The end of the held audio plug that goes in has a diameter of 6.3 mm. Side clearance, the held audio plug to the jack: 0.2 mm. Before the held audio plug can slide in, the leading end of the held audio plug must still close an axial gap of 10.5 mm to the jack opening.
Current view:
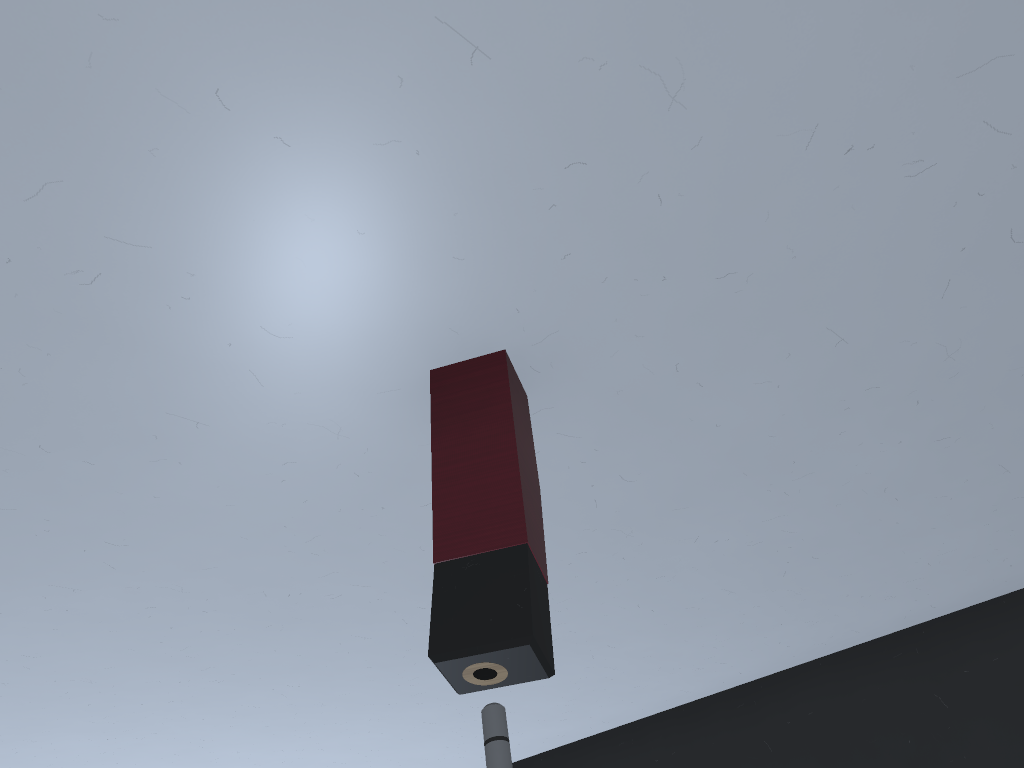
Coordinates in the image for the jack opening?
(485, 674)
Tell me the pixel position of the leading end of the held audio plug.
(492, 707)
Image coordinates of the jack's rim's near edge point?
(485, 667)
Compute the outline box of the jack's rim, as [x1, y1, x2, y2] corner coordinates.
[472, 667, 497, 680]
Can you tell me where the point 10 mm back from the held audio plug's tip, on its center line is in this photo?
(497, 746)
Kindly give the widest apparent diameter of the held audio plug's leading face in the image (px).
17 px
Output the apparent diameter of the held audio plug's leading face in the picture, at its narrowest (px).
9 px
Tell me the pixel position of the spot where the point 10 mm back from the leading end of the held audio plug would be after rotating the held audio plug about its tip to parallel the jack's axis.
(493, 747)
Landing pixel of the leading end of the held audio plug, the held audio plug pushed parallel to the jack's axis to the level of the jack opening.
(492, 668)
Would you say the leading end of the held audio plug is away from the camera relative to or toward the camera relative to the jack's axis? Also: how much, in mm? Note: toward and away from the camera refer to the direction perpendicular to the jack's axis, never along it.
Toward, 3.1 mm
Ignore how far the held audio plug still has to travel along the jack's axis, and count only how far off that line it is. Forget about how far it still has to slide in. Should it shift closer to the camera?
No
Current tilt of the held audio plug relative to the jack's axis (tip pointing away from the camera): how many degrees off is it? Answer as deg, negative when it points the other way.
3
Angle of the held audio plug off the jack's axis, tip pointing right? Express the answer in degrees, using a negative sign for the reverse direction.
-6
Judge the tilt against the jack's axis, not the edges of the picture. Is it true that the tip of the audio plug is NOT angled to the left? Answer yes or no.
no
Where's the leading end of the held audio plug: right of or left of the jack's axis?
Right
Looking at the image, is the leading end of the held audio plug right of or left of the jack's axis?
Right
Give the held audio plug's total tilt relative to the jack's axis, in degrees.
6°
